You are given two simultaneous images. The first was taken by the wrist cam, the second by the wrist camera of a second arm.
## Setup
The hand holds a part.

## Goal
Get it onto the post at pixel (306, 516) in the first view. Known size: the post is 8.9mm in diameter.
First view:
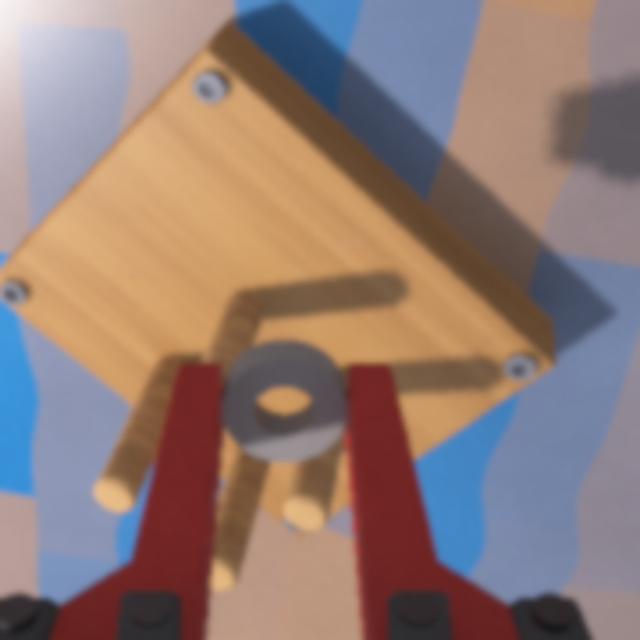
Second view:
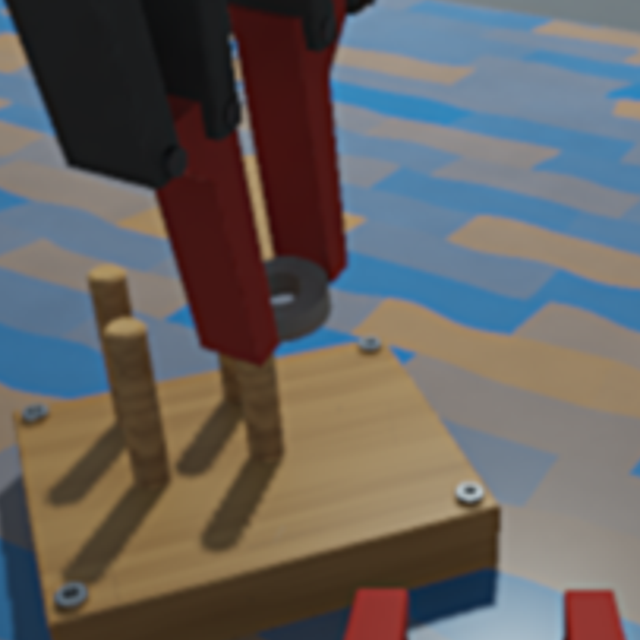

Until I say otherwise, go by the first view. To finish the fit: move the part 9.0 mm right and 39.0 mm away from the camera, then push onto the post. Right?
No. Swing the part's tail end 10° left and 5° away from the camera, pivoting on its leading end. Then make that move, and guide it straight on.
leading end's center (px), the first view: (284, 389)
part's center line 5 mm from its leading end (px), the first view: (284, 408)
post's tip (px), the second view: (124, 326)
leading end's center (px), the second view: (282, 311)
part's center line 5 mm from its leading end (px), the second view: (278, 291)
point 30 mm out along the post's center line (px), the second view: (99, 195)
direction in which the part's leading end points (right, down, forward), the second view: [0.02, 0.71, 0.71]
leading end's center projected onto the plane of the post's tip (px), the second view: (287, 364)
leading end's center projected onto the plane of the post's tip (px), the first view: (297, 345)
